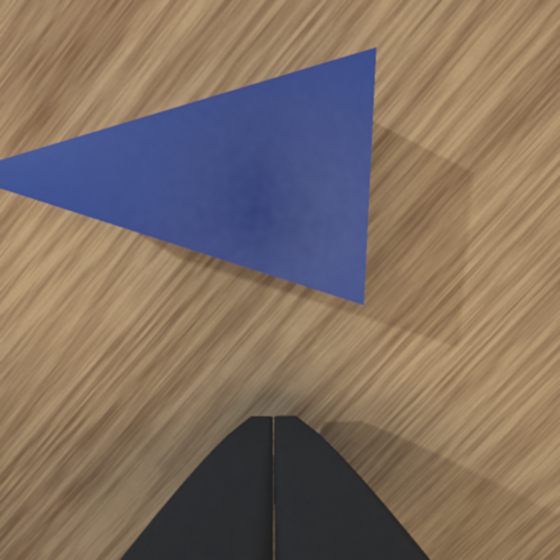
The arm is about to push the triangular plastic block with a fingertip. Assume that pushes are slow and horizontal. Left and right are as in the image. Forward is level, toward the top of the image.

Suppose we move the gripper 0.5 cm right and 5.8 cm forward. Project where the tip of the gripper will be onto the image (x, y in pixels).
[293, 200]

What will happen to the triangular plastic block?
It slides, and turns counterclockwise by about 25° (seen from above).

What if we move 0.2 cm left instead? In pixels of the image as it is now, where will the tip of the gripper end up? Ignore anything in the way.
[264, 423]
